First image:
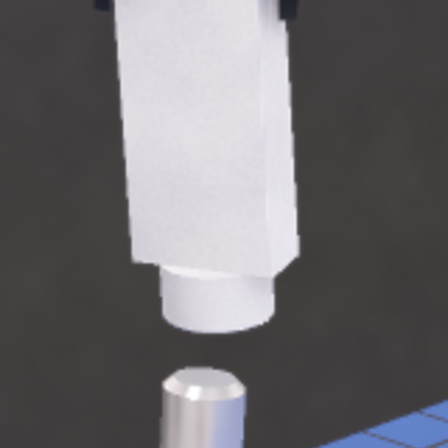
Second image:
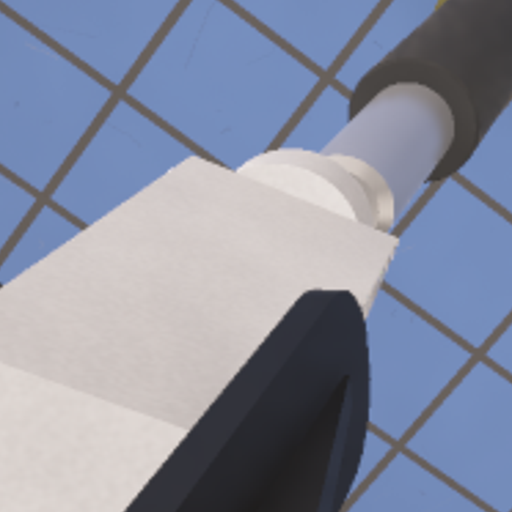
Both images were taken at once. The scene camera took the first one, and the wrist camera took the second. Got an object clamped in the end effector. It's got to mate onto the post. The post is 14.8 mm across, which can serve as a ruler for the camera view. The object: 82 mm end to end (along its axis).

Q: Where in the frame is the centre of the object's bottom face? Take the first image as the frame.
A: [218, 311]
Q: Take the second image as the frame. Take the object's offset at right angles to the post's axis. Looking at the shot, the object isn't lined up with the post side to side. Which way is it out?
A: Left
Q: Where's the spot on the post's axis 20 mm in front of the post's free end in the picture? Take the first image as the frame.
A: [210, 269]
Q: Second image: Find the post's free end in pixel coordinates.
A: [339, 208]
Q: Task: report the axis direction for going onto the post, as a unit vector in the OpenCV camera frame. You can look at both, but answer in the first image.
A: [-0.04, 0.99, 0.10]
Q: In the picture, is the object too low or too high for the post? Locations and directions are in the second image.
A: It's too high in the picture.
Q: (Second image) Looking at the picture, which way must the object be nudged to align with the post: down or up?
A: Down
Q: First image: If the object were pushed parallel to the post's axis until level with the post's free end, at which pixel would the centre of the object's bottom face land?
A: [214, 382]
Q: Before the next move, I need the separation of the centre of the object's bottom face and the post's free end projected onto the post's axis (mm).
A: 13.1
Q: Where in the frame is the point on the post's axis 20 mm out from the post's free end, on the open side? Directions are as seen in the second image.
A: [295, 258]
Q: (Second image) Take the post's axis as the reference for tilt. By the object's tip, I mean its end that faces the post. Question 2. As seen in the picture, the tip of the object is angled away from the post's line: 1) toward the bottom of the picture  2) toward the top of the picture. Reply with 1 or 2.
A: 1
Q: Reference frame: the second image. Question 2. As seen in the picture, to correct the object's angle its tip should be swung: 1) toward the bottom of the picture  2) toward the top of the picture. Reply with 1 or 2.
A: 2
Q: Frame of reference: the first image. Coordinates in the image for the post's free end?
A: [204, 377]
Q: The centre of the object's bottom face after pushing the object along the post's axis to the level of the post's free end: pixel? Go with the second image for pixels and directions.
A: [325, 190]
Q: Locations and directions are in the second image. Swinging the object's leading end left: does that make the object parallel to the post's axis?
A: No
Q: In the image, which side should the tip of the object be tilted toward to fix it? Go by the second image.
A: Right
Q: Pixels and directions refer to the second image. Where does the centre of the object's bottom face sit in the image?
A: [296, 221]
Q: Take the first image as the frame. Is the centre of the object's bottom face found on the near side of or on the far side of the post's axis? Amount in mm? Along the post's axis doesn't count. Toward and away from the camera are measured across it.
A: 2.6 mm to the near side
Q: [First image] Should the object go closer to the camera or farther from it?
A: Farther
